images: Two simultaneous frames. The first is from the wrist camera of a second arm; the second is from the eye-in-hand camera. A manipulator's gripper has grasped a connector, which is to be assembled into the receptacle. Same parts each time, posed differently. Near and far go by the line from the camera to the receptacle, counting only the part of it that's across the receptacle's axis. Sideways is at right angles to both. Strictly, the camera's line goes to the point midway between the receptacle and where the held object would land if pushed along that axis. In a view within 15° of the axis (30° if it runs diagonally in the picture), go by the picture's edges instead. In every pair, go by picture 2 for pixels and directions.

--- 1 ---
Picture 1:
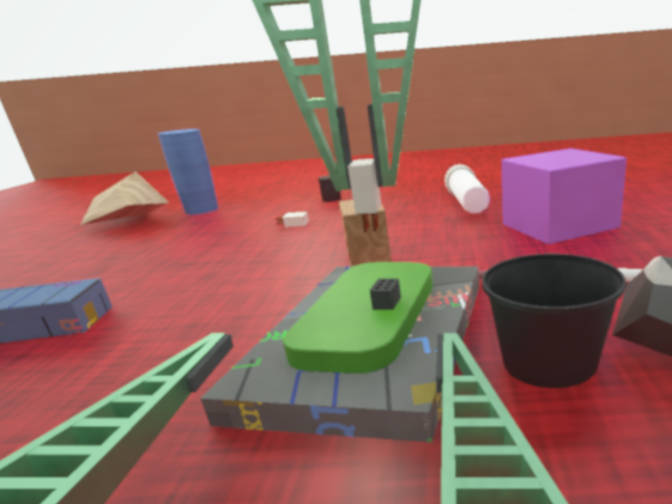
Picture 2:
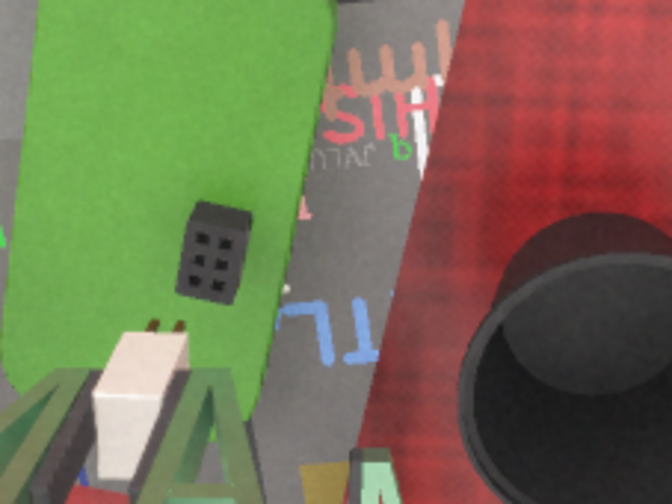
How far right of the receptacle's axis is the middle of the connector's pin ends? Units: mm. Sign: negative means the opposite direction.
-0.6
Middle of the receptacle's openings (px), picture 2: (210, 263)

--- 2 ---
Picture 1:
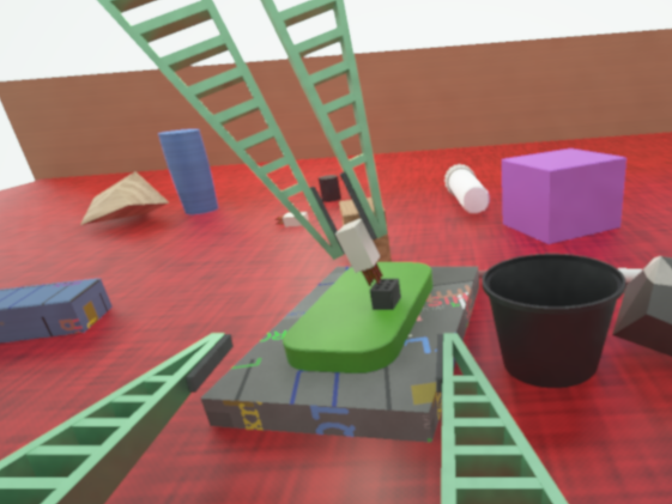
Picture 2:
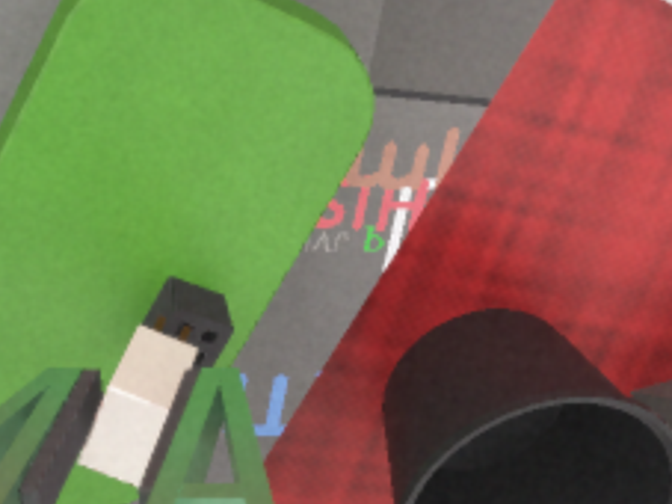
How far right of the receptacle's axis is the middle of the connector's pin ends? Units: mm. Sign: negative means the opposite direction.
-2.5
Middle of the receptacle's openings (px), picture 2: (185, 354)

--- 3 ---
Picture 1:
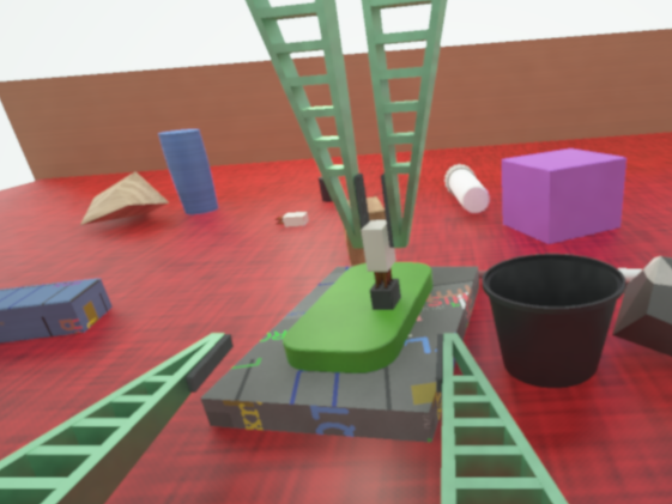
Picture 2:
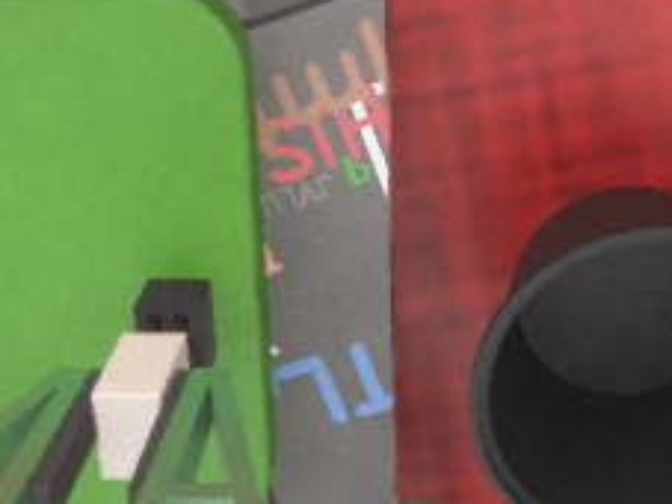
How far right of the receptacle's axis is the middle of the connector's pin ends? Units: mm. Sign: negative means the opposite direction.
0.0
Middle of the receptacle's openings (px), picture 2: (170, 345)
